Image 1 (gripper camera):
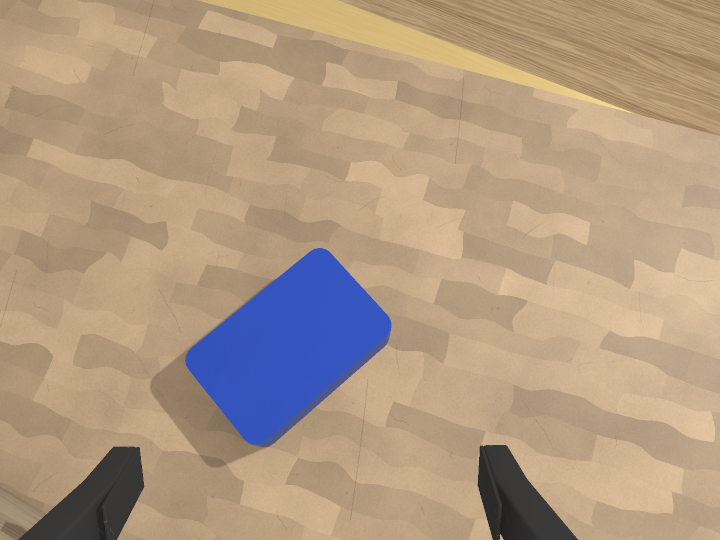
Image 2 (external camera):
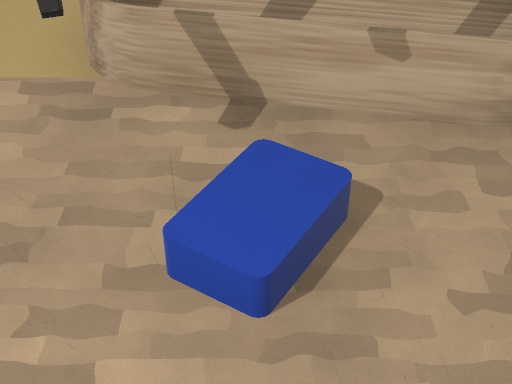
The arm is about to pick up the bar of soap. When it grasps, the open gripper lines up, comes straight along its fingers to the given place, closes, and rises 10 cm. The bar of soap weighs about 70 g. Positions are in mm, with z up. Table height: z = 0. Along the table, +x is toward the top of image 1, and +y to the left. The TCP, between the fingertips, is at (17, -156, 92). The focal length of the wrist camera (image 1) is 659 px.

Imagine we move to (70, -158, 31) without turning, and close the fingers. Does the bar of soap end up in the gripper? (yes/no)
no

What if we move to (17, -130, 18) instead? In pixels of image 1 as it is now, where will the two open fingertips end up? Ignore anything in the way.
(136, 470) and (382, 469)

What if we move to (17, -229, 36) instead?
(384, 470) and (648, 469)
